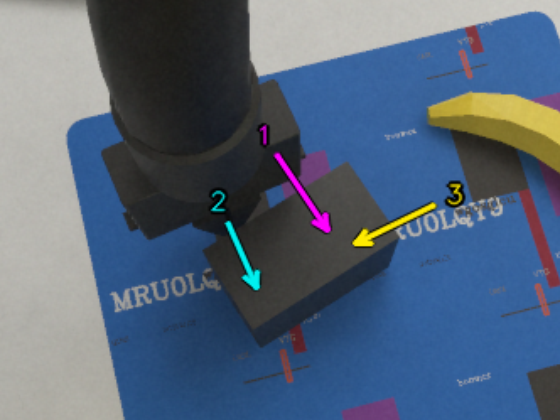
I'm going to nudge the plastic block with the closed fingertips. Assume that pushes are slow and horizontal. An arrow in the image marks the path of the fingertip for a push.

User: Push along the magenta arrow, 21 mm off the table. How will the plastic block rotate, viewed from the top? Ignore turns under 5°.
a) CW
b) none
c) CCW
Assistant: a
